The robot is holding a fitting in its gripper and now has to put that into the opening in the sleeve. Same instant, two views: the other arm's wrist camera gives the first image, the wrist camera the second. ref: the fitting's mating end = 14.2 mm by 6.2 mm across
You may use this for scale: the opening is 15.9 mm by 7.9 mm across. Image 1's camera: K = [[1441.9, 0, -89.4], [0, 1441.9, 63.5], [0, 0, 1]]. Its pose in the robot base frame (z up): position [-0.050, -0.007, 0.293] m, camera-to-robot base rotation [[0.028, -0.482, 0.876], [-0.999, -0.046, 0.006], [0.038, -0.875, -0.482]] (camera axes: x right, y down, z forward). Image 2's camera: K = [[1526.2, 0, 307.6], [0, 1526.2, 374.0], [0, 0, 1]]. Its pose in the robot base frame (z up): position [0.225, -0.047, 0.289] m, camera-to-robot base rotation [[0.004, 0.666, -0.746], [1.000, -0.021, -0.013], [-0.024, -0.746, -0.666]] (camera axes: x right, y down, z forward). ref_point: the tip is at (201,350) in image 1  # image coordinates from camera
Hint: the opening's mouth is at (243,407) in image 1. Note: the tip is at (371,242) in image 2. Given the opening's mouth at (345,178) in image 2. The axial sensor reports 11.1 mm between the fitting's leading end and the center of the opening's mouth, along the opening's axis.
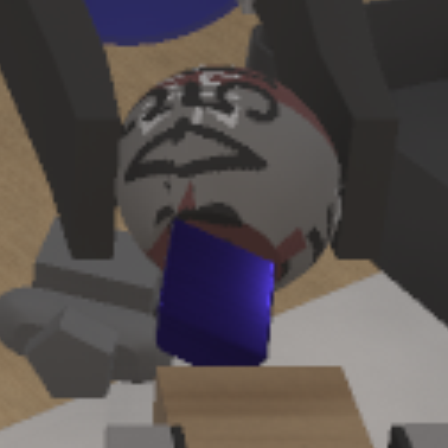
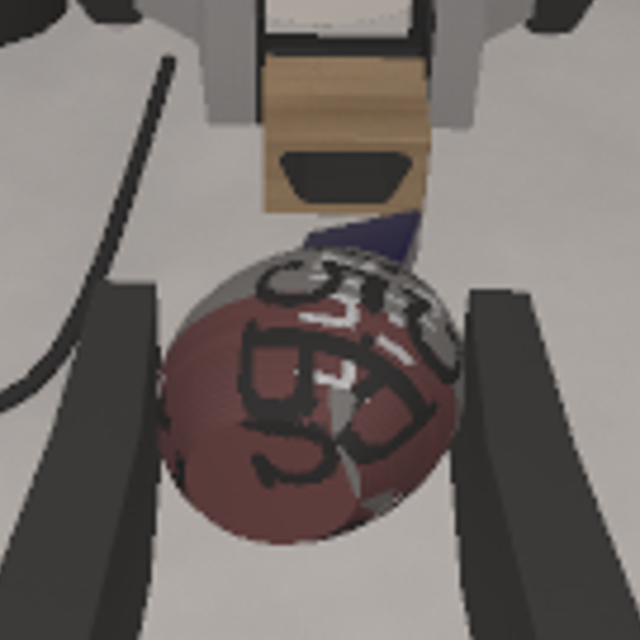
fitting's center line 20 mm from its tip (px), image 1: (218,235)
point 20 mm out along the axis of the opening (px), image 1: (213,301)
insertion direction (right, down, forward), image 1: [-0.02, 0.43, -0.90]
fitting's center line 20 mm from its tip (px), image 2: (334,331)
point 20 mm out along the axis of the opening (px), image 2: (350,289)
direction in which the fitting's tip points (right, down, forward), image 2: [0.23, -0.54, 0.81]
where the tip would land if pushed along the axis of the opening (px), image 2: (367,183)
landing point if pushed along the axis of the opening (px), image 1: (218,412)
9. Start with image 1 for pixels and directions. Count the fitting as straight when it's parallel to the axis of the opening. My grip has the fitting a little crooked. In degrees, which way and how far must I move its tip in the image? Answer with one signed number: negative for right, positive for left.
-17°
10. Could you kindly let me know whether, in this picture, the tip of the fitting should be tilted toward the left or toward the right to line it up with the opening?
The tip should be tilted toward the right.
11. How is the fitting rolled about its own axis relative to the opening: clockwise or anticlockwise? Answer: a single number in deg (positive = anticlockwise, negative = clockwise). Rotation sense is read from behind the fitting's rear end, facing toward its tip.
23
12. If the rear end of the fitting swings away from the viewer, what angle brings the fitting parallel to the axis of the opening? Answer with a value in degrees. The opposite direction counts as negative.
7
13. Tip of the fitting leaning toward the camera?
No
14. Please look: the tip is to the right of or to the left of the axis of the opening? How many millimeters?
2.8 mm left
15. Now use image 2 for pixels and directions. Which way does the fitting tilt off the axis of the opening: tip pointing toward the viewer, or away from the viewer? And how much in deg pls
12° away
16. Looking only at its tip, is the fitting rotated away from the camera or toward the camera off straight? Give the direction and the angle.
Away from the camera, 12°
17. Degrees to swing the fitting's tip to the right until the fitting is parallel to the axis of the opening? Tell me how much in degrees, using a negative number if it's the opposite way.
-13
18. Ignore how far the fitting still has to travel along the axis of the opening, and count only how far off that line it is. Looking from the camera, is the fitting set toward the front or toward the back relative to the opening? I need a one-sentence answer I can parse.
It is set toward the back.
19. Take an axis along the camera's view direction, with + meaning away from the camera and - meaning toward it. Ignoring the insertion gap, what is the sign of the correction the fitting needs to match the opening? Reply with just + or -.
-
